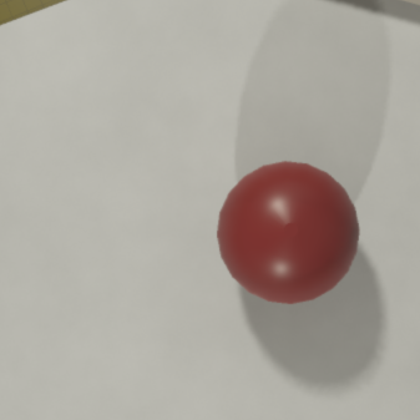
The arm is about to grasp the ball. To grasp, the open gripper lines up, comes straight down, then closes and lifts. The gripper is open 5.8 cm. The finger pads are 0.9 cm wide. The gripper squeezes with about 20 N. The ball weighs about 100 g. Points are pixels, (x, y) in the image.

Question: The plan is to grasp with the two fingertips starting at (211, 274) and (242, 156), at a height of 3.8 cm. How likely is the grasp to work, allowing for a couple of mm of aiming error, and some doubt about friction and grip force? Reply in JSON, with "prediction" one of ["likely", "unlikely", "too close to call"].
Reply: {"prediction": "unlikely"}
